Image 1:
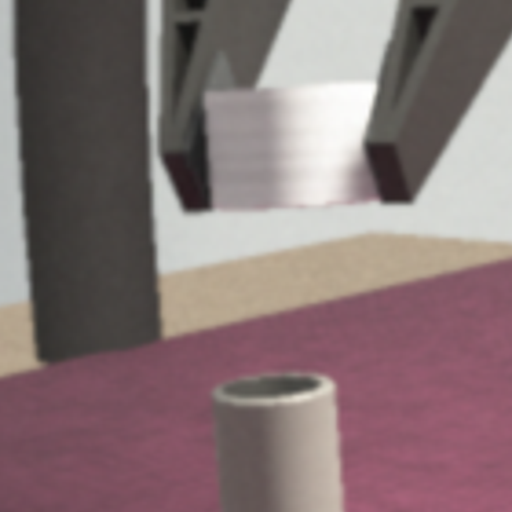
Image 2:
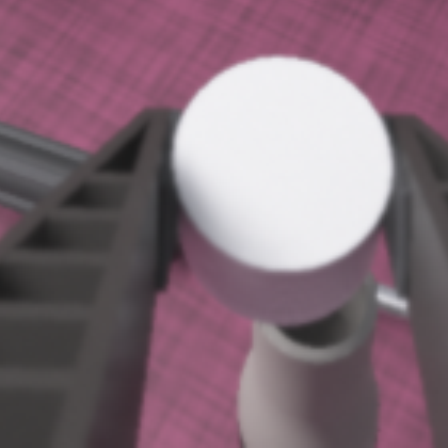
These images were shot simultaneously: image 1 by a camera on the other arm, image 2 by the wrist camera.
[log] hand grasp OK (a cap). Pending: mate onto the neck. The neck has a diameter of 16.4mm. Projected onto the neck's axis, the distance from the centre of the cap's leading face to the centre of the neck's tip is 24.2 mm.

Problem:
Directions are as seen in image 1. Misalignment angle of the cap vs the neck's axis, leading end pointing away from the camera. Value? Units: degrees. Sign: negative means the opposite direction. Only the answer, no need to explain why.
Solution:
-4
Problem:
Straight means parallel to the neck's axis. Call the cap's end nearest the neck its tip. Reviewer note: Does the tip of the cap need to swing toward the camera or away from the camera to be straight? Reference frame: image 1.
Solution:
The tip needs to swing 4° away from the camera.
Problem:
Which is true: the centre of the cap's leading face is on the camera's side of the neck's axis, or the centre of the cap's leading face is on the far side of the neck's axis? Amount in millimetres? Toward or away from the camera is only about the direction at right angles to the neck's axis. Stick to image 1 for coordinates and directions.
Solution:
Far side, 0.9 mm
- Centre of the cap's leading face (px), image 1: [300, 203]
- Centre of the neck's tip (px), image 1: [272, 387]
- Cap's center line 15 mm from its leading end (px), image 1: [293, 88]
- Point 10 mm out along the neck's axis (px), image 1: [267, 313]
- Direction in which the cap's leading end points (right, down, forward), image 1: [0.05, 0.99, 0.13]
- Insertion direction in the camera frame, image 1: [0.05, 0.98, 0.19]
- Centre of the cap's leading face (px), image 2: [278, 218]
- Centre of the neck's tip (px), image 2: [314, 293]
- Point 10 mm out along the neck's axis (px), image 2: [317, 255]
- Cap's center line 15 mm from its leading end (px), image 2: [282, 156]
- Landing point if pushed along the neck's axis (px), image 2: [277, 314]
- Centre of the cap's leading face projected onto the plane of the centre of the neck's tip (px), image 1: [313, 382]
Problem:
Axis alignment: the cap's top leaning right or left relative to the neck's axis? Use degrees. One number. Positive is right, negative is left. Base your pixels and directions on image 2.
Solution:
1
